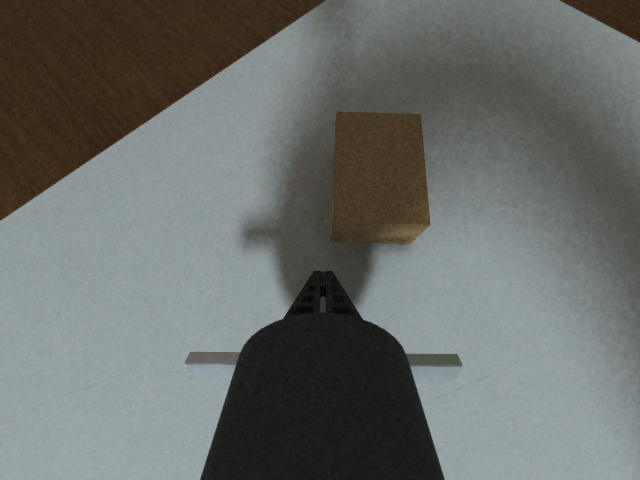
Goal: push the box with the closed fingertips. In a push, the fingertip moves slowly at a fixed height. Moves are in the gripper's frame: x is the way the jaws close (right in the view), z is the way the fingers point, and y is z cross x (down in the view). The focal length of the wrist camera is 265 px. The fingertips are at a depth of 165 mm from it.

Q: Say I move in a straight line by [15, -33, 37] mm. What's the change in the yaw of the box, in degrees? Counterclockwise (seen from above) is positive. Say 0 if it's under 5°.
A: -8

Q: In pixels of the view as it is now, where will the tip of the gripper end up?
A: [345, 203]

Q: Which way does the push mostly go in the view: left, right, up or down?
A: up

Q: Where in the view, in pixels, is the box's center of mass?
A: [374, 180]

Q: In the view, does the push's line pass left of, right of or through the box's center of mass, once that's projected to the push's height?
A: Left of it
